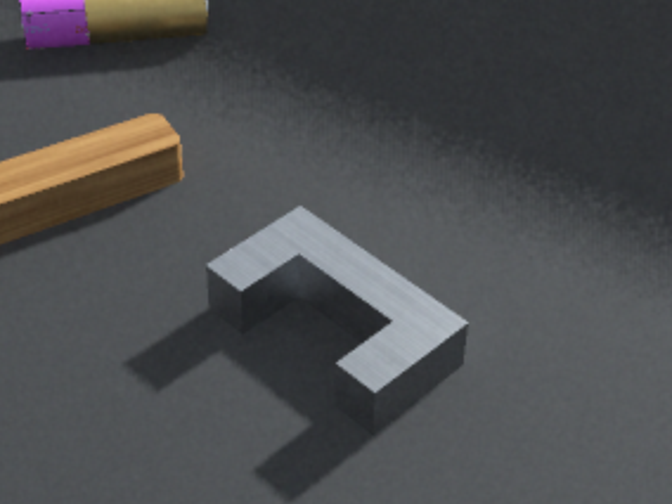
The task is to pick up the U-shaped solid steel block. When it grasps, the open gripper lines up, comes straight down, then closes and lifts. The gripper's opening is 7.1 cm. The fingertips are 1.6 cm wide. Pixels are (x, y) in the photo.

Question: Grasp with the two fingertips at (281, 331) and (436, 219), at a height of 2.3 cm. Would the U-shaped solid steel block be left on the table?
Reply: Yes
